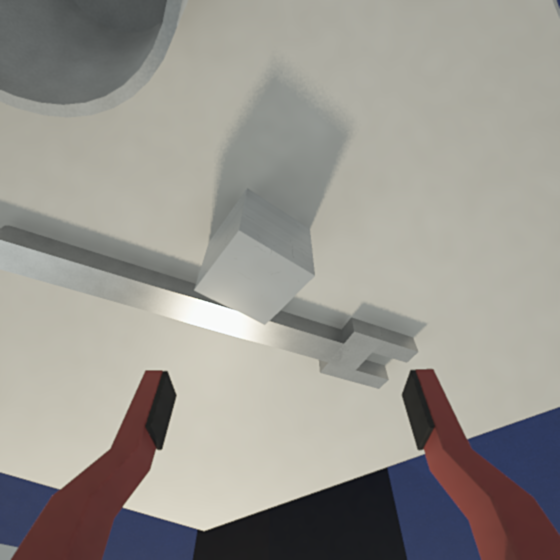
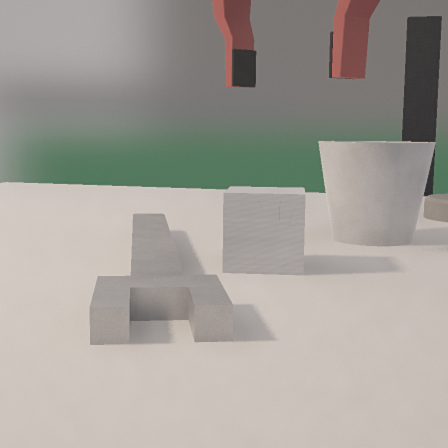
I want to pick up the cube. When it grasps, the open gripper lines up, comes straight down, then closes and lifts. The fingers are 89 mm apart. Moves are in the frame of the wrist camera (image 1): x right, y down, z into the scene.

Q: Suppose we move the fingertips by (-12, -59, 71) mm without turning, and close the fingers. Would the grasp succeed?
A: Yes

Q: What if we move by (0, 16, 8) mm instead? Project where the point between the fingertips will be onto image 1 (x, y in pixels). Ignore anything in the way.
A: (287, 415)

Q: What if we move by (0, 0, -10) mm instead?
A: (288, 390)

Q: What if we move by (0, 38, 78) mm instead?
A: (285, 406)

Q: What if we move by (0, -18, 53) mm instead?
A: (285, 320)

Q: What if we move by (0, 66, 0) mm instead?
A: (288, 553)

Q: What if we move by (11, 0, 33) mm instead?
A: (309, 362)

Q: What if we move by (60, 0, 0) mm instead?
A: (443, 382)

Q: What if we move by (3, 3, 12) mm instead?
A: (295, 381)
